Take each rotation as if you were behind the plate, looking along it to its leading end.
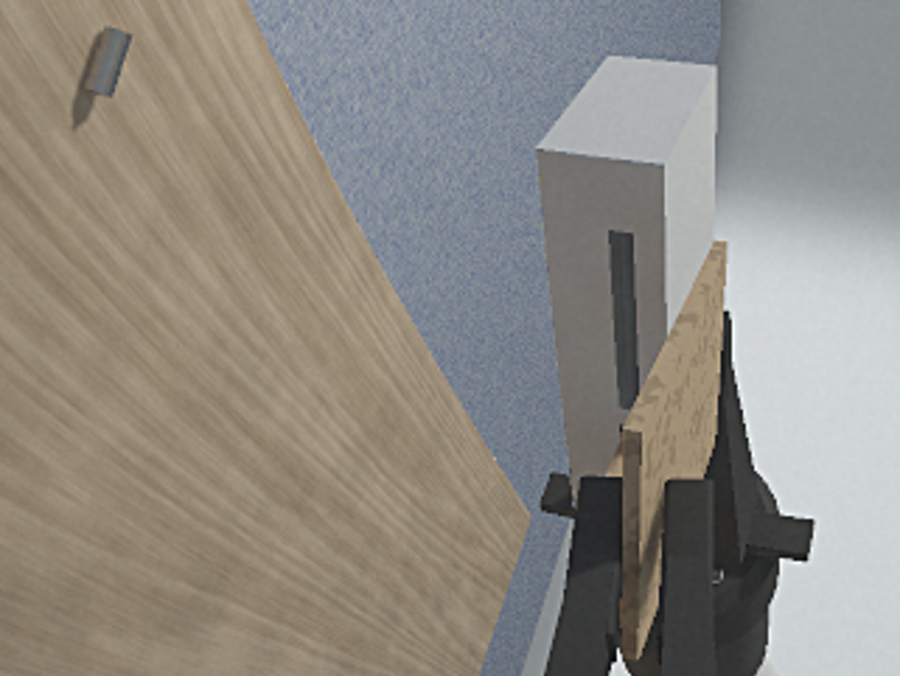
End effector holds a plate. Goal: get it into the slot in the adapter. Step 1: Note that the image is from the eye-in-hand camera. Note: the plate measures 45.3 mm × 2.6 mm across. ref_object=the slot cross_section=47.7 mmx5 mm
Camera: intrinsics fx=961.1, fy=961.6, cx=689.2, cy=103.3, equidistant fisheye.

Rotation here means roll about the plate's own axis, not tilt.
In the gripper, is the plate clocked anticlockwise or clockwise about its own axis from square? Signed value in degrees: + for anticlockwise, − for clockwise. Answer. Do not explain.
-2
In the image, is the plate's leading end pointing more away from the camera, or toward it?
Away
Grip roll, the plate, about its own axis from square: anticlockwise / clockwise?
Clockwise
